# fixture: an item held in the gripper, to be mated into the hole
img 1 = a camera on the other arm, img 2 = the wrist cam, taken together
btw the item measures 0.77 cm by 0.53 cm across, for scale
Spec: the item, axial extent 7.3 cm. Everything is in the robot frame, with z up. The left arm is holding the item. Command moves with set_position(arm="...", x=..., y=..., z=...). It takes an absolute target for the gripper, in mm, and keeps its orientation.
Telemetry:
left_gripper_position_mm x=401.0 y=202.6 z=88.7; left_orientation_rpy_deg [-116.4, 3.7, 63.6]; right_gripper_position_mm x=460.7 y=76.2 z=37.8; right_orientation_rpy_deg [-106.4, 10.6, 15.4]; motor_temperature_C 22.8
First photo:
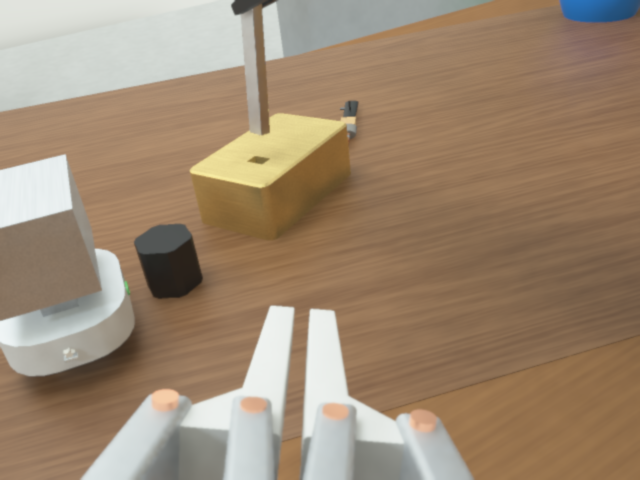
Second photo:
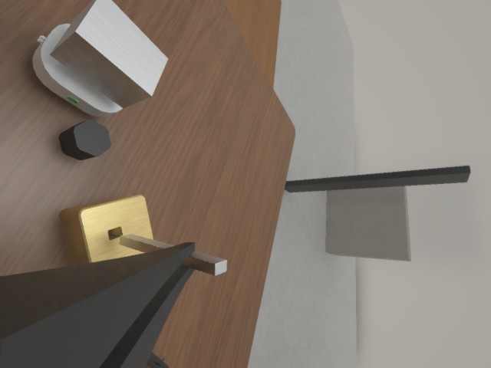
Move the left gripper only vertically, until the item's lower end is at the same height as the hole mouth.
set_position(arm="left", x=401.0, y=202.6, z=77.0)

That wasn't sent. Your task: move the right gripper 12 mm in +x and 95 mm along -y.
set_position(arm="right", x=472.7, y=-18.8, z=37.8)
